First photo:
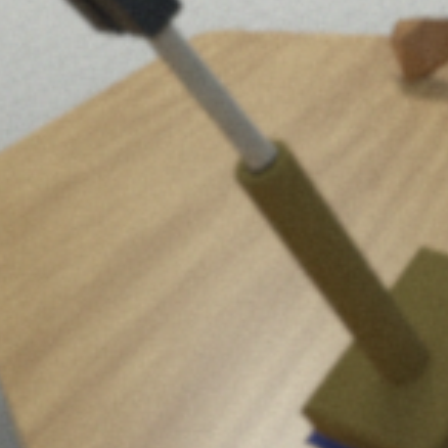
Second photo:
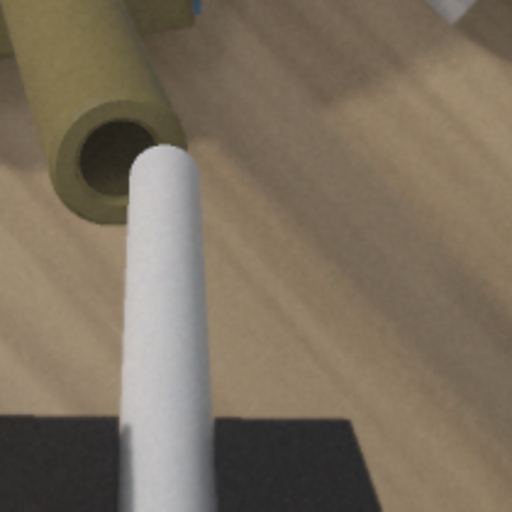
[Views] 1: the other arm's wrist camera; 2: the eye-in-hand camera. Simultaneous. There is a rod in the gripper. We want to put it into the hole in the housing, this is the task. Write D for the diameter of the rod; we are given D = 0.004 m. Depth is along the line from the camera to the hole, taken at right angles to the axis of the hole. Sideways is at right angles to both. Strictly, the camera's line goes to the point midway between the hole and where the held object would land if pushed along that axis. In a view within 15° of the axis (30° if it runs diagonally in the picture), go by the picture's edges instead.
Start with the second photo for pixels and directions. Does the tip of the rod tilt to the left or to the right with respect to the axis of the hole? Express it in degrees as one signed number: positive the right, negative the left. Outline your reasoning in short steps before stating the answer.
Tip at (164, 178)
20 mm back along its center line: (166, 389)
If it were straight, that would be at (254, 390)
The difference has a component of 81.3 px to the left
At about 22.46 px/mm, that's 81.3 / 22.46 = 3.6 mm
Its tail end leans asin(3.6 / 20) = 10° that way, so its tip points to the right
=> +10
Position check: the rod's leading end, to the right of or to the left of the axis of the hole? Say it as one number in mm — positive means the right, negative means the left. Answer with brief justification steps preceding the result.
Tip at (164, 178), hole at (119, 161)
Gap along the axis ≈ 1.7 mm
Pushed straight in, it lands at (158, 164)
Its miss has a component of 35.2 px to the right
Scale that way ≈ 17.47 px/mm
Offset = 35.2 / 17.47 = 2.0 mm
=> +2.0
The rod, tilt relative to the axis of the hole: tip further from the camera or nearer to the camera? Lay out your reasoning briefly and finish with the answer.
Tip at (164, 178)
20 mm back along its center line: (166, 389)
If it were straight, that would be at (254, 390)
The difference has a component of 32.2 px nearer to the camera
At about 20.22 px/mm, that's 32.2 / 20.22 = 1.6 mm
Its tail end leans asin(1.6 / 20) = 5° that way, so its tip points further from the camera
=> Further
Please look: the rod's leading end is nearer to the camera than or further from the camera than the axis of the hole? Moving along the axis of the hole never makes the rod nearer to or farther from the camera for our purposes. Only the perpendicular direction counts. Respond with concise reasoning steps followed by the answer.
The second photo: tip at (164, 178), hole at (119, 161)
The first photo: tip at (262, 158), hole at (260, 160)
Let g be the gap along the axis, d the offset away from the second photo's camera, and s the offset to the right in the second photo
s ≈ 2.0 mm
In the second photo it looks 1.8 mm out along the axis: 0.47 g + 0.88 d - 0.02 s = 1.8
In the first photo it looks 0.0 mm out along the axis: 0.8 g - 0.38 d - 0.46 s = 0.0
Solving: g = 1.7 mm, d = 1.2 mm
=> Further
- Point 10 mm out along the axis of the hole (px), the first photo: (222, 108)
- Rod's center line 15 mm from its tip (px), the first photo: (193, 73)
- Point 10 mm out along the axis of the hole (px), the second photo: (153, 251)
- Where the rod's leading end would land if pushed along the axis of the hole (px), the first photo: (269, 167)
